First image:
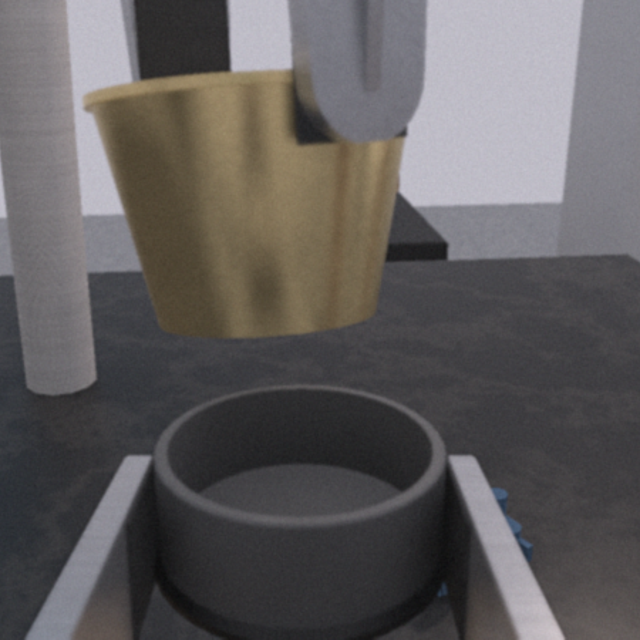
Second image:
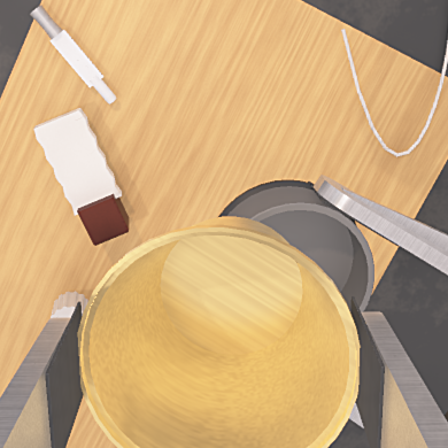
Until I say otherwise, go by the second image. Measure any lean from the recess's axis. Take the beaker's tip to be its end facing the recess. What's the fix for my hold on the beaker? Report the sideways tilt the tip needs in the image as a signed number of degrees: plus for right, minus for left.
-9°

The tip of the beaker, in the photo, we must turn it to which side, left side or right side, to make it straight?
left

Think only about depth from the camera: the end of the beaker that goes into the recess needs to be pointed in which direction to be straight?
Toward the camera

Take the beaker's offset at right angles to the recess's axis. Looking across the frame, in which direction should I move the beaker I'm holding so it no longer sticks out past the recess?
To the right.

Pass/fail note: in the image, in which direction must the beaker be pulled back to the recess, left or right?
Right

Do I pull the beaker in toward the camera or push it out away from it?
Push it out away from the camera, 14 mm.
